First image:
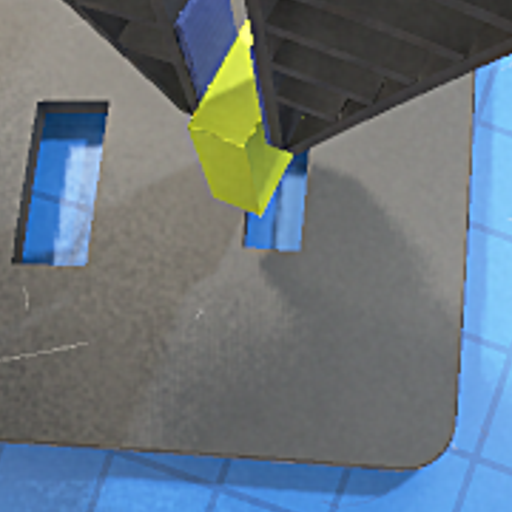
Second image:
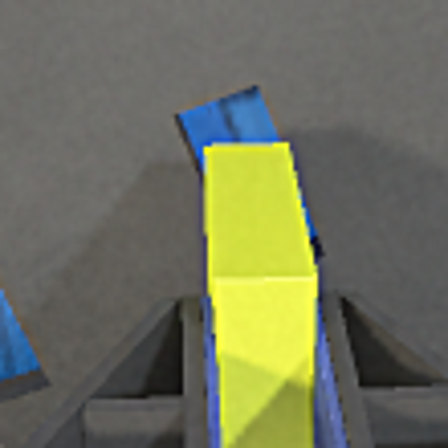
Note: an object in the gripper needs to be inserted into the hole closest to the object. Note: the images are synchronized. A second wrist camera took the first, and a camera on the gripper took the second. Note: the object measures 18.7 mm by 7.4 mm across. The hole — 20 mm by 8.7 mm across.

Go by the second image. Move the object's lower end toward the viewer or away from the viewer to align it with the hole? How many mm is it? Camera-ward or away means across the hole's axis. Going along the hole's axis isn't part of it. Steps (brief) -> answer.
The second image: leading end at (247, 238), hole at (251, 188)
The first image: leading end at (266, 150), hole at (276, 187)
Let g be the gap along the axis, d the offset away from the second image's camera, and s the offset to the right in the second image
s ≈ -1.0 mm
In the second image it looks 4.5 mm out along the axis: 0.43 g + 0.9 d + 0.01 s = 4.5
In the first image it looks 5.4 mm out along the axis: 0.36 g - 0.83 d - 0.44 s = 5.4
Solving: g = 12.1 mm, d = -0.7 mm
=> Away, 0.7 mm

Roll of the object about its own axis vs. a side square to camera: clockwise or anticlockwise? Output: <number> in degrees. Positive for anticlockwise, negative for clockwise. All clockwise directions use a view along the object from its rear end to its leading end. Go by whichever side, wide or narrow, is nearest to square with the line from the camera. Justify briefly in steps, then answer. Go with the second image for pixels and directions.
Across its leading end, its midline runs from (206, 239) to (287, 236)
Square to the camera, that would run from (207, 243) to (287, 233)
So it's rolled about 6° clockwise
=> -6

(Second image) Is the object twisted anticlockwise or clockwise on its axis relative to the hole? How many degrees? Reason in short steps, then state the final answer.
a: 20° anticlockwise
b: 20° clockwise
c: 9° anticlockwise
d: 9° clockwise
Across its leading end, its midline runs from (206, 239) to (287, 236)
Matched to the hole, that would run from (209, 251) to (285, 224)
So it's rolled about 20° clockwise
=> b
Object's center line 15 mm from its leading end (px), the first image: (258, 105)
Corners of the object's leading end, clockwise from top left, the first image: (271, 87), (319, 105), (261, 217), (213, 197)
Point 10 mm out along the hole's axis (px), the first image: (272, 162)
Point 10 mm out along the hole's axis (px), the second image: (257, 233)
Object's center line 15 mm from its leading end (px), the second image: (257, 322)
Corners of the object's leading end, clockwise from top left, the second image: (204, 144), (288, 142), (287, 325), (208, 328)
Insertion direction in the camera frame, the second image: [-0.01, -0.38, 0.93]
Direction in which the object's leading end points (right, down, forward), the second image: [-0.01, -0.38, 0.93]
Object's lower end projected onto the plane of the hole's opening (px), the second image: (240, 182)
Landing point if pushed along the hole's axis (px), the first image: (272, 180)

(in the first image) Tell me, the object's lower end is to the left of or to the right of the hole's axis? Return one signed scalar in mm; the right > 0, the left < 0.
-0.5
